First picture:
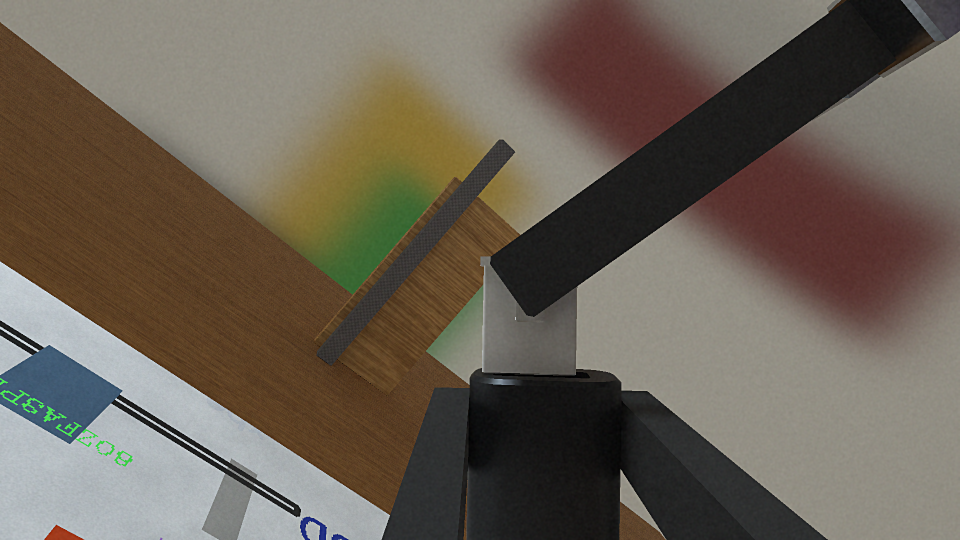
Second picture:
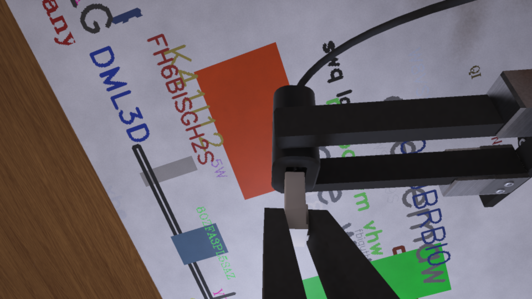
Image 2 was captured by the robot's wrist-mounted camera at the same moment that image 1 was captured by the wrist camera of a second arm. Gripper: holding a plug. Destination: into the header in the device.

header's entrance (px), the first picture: (541, 373)
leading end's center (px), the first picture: (527, 371)
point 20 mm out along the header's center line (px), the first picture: (542, 286)
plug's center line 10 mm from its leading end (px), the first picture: (528, 328)
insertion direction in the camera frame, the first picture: [-0.02, 1.00, -0.02]
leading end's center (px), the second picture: (293, 182)
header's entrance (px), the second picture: (294, 179)
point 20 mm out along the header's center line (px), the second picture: (295, 221)
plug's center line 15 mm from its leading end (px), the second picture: (294, 213)
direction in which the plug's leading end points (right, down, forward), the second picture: [0.03, -0.83, 0.56]
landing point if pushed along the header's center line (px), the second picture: (293, 182)
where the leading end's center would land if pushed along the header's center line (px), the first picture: (527, 373)
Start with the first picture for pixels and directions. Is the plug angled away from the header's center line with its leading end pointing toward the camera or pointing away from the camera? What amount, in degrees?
0 degrees
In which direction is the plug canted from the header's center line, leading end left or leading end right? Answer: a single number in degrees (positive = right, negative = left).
0
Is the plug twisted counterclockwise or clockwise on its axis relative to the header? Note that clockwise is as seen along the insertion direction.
counterclockwise
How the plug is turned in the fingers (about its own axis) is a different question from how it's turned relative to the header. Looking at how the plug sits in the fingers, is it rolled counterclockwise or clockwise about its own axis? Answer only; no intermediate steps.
counterclockwise
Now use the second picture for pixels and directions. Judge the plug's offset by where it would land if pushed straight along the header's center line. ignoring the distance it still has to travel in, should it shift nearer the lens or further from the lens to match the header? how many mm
nearer the lens, 3 mm
